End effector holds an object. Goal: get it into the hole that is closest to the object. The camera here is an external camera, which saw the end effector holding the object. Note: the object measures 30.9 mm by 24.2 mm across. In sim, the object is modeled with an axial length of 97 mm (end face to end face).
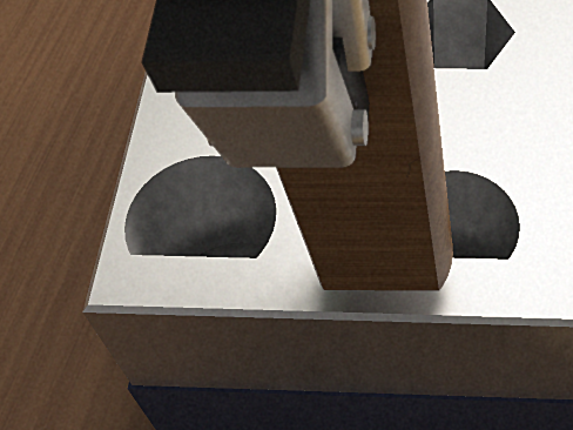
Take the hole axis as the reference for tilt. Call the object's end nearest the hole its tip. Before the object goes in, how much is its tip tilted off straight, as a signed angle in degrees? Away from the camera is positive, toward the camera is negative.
+3°
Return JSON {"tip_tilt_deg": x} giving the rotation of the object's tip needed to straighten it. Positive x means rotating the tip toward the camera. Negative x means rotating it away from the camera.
{"tip_tilt_deg": 3}
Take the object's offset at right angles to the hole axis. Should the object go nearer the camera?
No
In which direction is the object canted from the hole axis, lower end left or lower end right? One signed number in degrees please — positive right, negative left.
3
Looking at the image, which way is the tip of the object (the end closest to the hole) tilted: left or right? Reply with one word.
right
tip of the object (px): (383, 253)
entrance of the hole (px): (454, 224)
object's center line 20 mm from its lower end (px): (373, 211)
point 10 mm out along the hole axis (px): (455, 202)
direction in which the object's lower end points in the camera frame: [0.07, 0.54, 0.84]
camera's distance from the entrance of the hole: 23.9 cm
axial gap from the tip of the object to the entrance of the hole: 10.9 mm
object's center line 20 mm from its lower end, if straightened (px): (378, 206)
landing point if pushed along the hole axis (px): (386, 276)
